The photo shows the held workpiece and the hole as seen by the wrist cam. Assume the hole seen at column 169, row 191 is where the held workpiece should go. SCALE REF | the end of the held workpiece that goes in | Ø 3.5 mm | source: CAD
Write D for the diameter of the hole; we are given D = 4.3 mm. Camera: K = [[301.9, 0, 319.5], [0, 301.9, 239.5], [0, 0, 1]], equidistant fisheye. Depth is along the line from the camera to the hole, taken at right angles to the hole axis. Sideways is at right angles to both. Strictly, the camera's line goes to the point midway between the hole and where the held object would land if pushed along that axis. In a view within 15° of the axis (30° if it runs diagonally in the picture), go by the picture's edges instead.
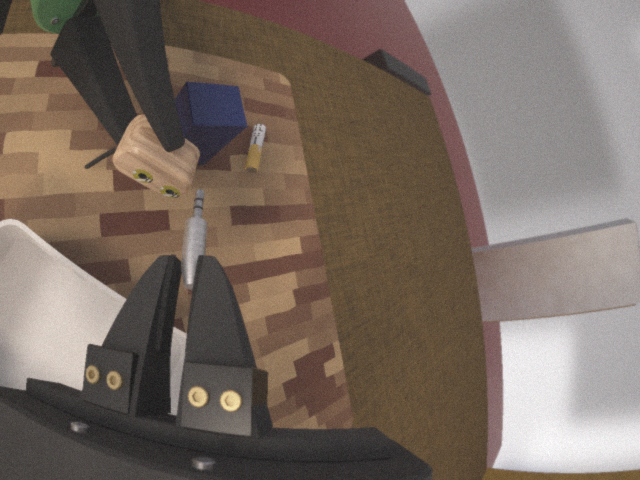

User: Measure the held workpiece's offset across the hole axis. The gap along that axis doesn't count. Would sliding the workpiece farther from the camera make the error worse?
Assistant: No
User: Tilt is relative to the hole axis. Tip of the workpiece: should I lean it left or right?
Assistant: Right.
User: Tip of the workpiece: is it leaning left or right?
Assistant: Left.
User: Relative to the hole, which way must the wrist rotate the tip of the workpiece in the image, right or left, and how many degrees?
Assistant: Right, 5 degrees
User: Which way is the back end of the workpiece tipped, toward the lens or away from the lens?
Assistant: Toward the lens
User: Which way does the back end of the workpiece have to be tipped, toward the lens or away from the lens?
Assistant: Away from the lens
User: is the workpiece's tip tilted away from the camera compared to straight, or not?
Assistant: yes
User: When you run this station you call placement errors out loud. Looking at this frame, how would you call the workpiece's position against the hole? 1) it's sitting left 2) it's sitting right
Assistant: 2
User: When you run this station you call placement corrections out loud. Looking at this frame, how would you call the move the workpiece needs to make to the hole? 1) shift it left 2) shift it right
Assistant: 1
